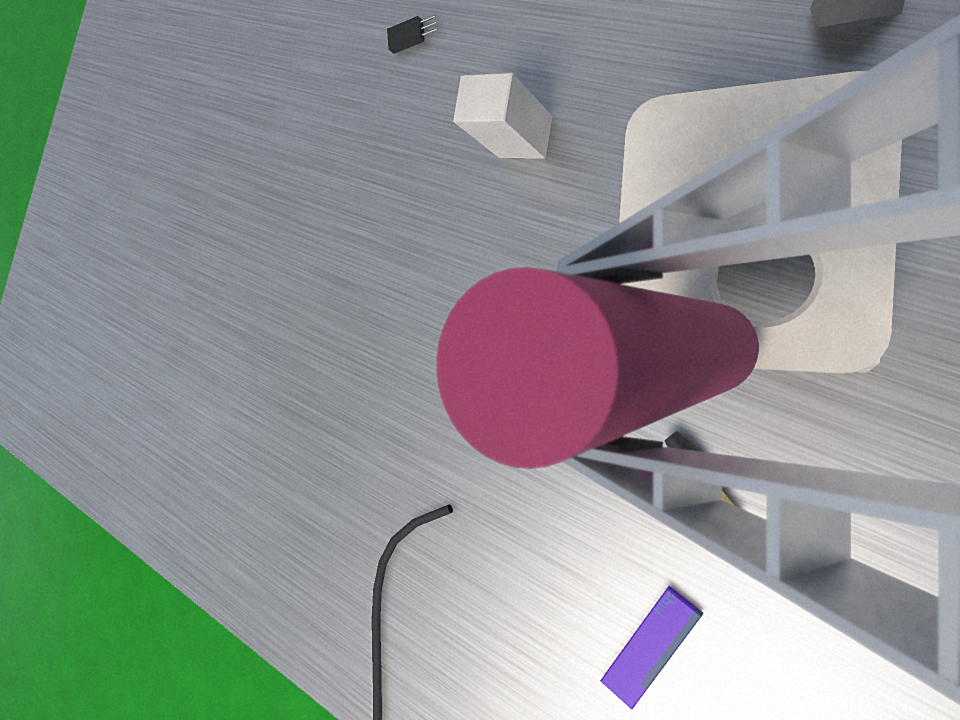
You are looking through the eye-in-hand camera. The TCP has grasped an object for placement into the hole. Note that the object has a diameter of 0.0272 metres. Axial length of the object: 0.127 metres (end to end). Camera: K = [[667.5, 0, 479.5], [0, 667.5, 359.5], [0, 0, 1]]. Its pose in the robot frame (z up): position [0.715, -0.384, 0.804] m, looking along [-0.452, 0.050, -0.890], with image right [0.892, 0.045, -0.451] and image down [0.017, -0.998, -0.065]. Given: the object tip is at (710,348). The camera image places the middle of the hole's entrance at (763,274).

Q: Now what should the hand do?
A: Tilt the object's back end 3° right and 6° up in the image, pivoting on its leading end. Shift the object 15 mm right and 22 mm up in the image. Then slide it straight in.
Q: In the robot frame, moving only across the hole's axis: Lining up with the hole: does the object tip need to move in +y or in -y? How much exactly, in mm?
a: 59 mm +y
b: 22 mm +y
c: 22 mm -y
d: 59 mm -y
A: b
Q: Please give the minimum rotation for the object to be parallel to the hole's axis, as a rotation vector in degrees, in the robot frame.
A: [-6, 3, 0]
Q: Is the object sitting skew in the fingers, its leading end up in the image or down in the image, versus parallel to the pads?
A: up
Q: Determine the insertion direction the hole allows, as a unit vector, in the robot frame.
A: [0.00, 0.00, -1.00]
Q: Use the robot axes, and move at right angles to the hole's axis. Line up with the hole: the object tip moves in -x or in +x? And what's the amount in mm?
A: 14 mm +x
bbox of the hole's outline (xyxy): [715, 229, 815, 320]
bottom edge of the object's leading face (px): (712,393)
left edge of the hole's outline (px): (715,278)
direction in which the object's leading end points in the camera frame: [0.50, -0.04, 0.87]
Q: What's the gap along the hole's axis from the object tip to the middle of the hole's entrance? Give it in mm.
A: Hard to tell from nearly end-on: about 0 to 17 mm. A side view would settle it.
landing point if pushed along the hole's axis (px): (712,349)
